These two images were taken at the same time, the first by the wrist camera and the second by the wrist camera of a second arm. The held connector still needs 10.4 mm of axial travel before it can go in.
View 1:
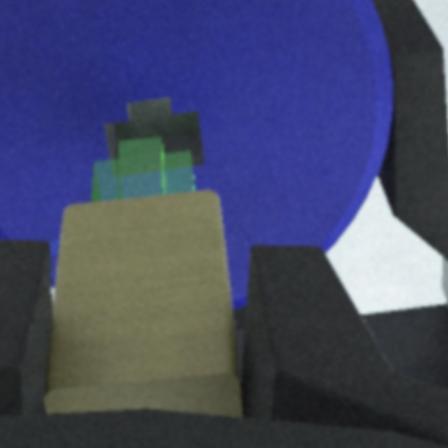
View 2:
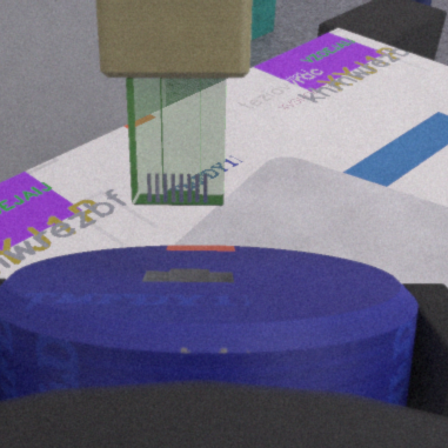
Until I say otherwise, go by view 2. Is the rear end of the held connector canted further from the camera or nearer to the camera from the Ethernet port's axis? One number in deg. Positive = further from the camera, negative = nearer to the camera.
-9

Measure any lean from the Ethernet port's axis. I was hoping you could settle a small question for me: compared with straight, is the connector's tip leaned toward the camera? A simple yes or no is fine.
No
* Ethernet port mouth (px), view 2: (188, 276)

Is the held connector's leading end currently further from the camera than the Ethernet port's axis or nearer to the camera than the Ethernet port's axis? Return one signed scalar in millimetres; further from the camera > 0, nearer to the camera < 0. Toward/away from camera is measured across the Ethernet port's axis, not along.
-1.1
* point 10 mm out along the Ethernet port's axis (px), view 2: (189, 201)
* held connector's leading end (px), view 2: (179, 199)
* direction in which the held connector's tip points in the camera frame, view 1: [0.00, -0.61, 0.79]
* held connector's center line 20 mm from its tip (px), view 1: (146, 267)
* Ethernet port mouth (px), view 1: (154, 144)
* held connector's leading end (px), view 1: (145, 179)

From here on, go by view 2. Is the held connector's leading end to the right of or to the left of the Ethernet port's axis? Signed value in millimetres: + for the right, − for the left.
-1.3
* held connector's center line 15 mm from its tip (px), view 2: (177, 74)

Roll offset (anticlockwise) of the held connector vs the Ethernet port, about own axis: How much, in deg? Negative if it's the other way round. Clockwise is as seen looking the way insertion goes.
-2
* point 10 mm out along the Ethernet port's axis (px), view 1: (154, 168)
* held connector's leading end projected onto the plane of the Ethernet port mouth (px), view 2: (179, 278)
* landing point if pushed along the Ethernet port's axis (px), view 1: (146, 154)
